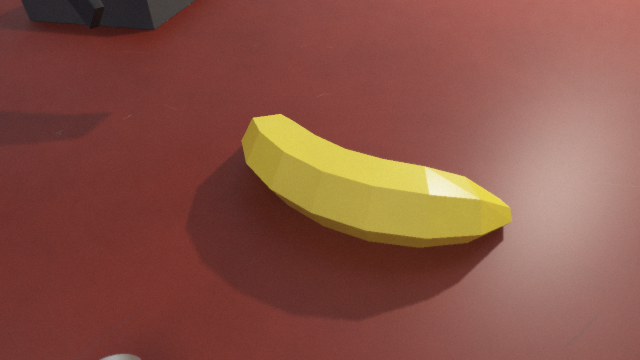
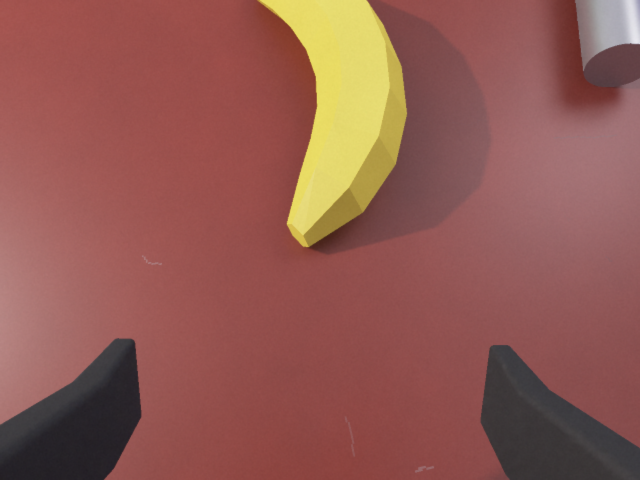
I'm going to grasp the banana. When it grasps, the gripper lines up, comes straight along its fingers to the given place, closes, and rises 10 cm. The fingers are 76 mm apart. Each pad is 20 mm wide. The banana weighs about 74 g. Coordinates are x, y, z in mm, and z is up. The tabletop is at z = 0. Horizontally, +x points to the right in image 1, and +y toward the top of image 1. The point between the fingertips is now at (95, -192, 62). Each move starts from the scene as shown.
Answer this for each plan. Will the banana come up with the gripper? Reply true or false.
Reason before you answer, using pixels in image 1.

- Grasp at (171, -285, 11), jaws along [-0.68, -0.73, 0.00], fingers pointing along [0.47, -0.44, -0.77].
Open fingertips: (254, 238) and (377, 149)
Their height above the table: 11 mm
Way in: clear.
The fingers overlap it by 31 mm from their tips.
Width at the pads: 34 mm
Once gripped, the pads press on it head-on.
Weight: about 74 g
Center of mass: (343, 180)
The pads can hold that.
Answer: true

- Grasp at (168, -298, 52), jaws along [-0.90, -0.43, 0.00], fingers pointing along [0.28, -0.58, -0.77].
Open fingertips: (202, 152) and (406, 98)
Their height above the table: 52 mm
Way in: clear.
Between the pads: nothing. They close 21 mm short of it.
Answer: false

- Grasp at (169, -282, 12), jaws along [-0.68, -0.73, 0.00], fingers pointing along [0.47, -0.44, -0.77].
Open fingertips: (250, 232) and (373, 145)
Their height above the table: 12 mm
Way in: clear.
The fingers overlap it by 30 mm from their tips.
Width at the pads: 34 mm
Once gripped, the pads press on it head-on.
Weight: about 74 g
Center of mass: (343, 180)
The pads can hold that.
Answer: true

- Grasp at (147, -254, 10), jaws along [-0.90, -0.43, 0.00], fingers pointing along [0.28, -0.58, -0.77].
Open fingertips: (192, 171) and (341, 129)
Their height above the table: 10 mm
Way in: clear.
The fingers overlap it by 17 mm from their tips.
Width at the pads: 30 mm
Once gripped, the pads press on it about 15° from head-on.
Weight: about 74 g
Center of mass: (343, 180)
The pads can hold that.
Answer: true

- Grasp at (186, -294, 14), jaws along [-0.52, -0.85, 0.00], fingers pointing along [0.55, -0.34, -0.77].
Open fingertips: (309, 260) and (398, 149)
Their height above the table: 14 mm
Way in: clear.
The fingers overlap it by 28 mm from their tips.
Width at the pads: 34 mm
Once gripped, the pads press on it about 5° from head-on.
Weight: about 74 g
Center of mass: (343, 180)
The pads can hold that.
Answer: true

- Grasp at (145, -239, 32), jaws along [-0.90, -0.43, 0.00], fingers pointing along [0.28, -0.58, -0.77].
Open fingertips: (187, 110) and (339, 75)
Their height above the table: 32 mm
Way in: clear.
Between the pads: nothing. They close 9 mm short of it.
Answer: false
